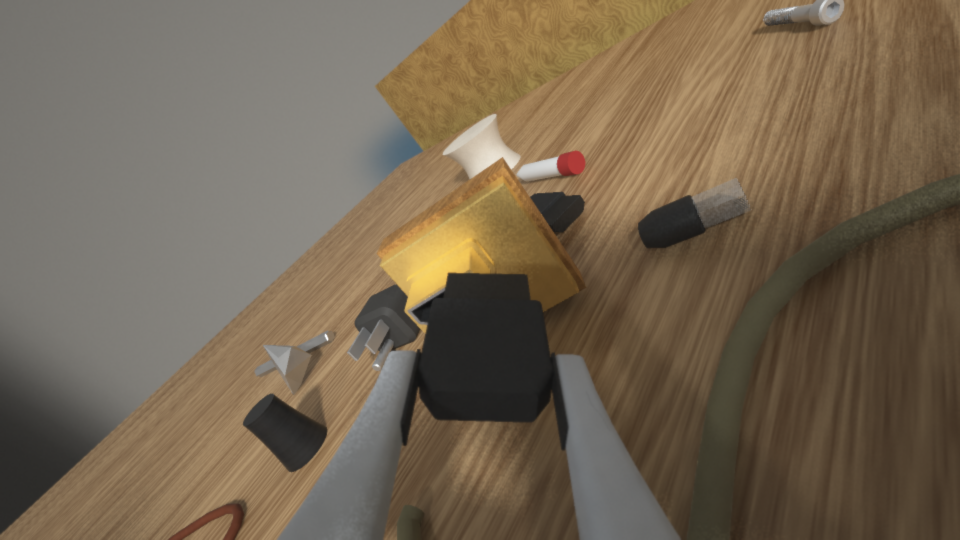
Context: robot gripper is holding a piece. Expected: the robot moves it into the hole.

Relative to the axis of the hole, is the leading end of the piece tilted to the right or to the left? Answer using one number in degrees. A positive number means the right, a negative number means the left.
1

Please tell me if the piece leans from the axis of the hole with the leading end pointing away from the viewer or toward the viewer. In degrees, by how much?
1 degree toward

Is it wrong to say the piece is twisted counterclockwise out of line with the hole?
Yes

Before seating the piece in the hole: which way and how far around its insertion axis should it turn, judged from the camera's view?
counterclockwise 36°

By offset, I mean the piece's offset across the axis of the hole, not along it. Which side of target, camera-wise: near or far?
Near.

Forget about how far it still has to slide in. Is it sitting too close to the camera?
Yes

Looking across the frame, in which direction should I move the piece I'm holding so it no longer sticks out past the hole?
To the left.

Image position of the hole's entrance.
(447, 302)

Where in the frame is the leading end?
(487, 284)

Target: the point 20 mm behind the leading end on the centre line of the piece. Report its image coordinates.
(486, 325)

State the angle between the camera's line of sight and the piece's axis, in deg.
31

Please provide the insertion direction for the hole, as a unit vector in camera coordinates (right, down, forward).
[0.00, -0.47, 0.88]

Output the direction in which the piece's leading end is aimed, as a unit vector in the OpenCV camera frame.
[0.03, -0.48, 0.87]

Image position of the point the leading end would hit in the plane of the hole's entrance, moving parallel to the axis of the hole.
(486, 268)

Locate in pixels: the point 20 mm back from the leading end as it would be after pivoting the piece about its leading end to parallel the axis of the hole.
(488, 324)
